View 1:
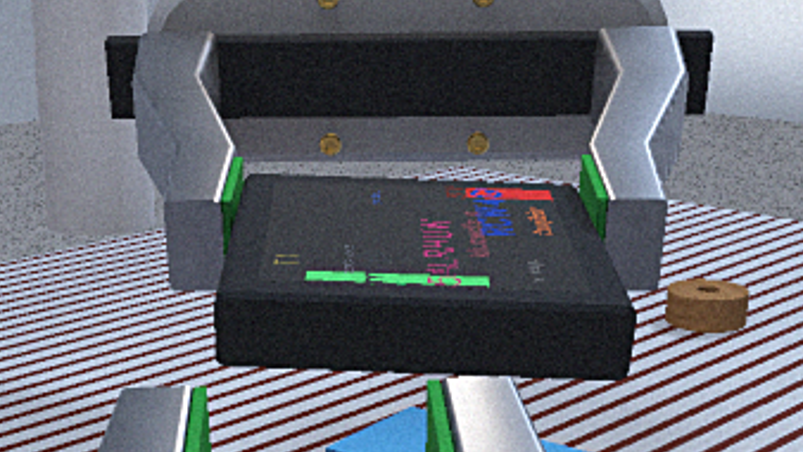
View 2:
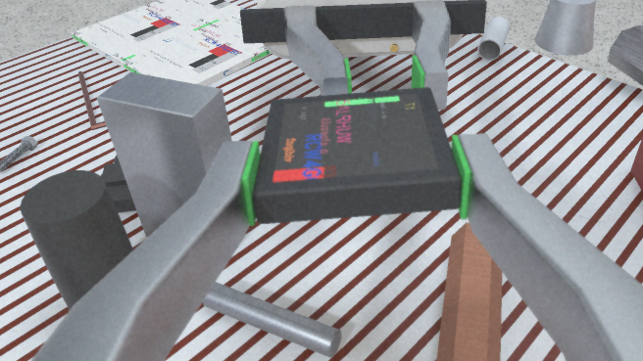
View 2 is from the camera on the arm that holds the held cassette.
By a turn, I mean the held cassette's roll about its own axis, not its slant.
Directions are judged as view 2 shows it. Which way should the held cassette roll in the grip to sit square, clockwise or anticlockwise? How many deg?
clockwise, 3°
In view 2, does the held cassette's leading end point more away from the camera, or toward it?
away
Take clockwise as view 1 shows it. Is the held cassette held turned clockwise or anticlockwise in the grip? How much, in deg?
clockwise, 3°
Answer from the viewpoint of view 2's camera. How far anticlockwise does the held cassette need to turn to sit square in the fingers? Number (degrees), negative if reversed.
-3
